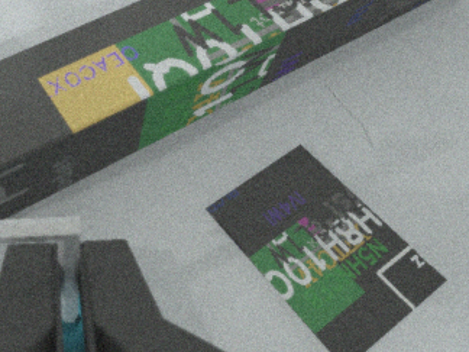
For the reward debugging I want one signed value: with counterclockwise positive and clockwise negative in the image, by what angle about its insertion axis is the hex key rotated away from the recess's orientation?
8°

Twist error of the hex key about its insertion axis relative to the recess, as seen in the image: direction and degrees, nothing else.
counterclockwise 8°

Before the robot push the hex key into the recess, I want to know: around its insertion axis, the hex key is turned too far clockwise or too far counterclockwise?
Too far counterclockwise

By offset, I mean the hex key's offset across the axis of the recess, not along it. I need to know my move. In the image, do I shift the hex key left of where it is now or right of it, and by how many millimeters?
Right of it, 0.7 mm
